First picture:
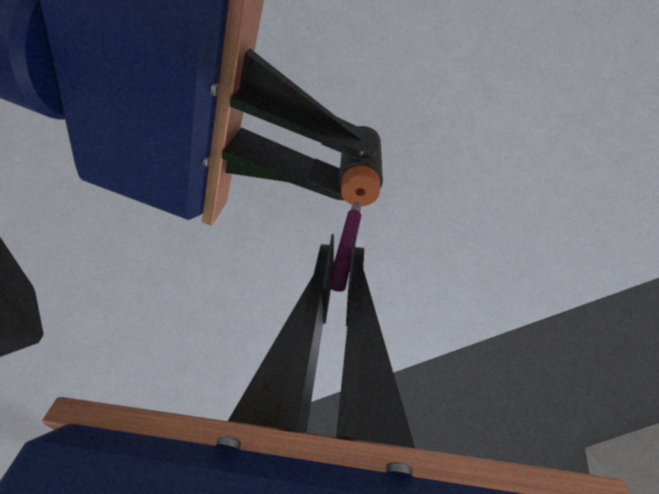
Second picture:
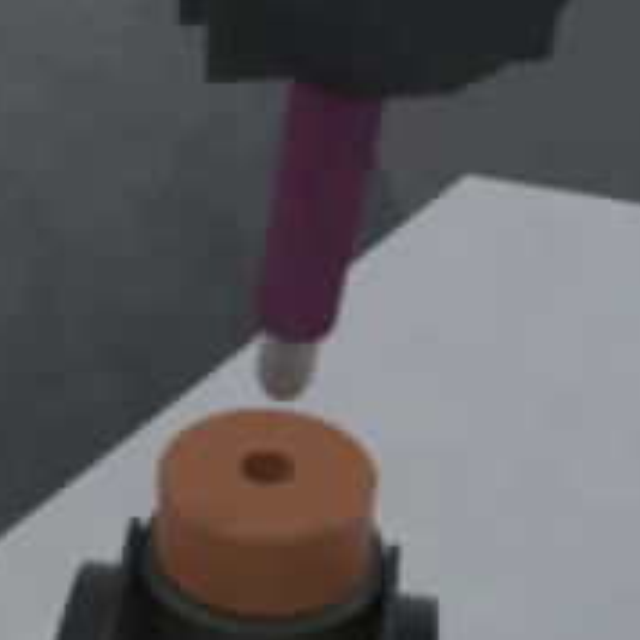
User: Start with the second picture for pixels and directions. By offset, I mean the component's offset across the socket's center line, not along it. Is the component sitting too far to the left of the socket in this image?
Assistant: No
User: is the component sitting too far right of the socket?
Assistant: yes
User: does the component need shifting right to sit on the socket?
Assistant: no
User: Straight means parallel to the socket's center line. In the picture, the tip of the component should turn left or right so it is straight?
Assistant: right
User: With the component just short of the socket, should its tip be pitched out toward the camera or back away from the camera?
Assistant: Out toward the camera
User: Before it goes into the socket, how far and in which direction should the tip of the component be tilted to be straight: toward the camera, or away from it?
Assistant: 7° toward the camera
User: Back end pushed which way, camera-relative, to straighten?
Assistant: Away from the camera.
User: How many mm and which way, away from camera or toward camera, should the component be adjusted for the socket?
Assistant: 1.1 mm away from the camera.
